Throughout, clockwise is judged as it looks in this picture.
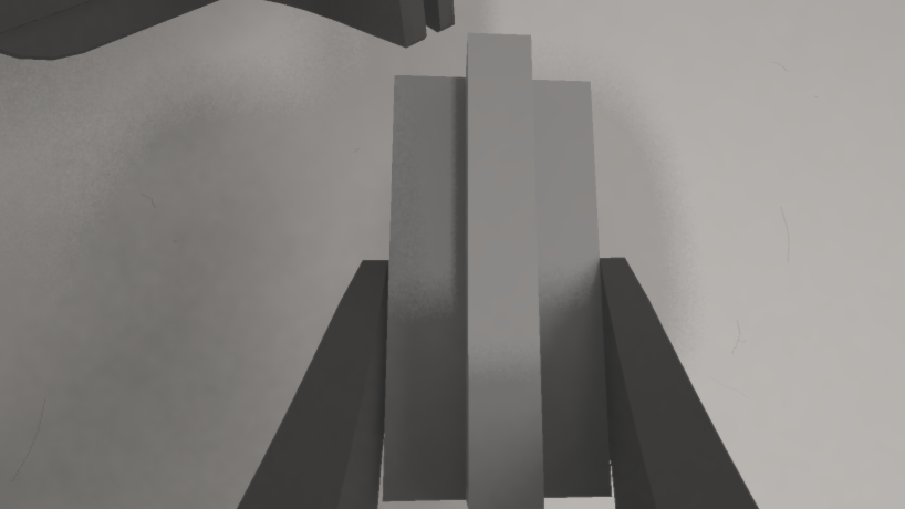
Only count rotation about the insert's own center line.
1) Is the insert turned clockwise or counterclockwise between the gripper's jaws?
Clockwise

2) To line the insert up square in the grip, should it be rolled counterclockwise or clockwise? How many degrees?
4.4 degrees counterclockwise
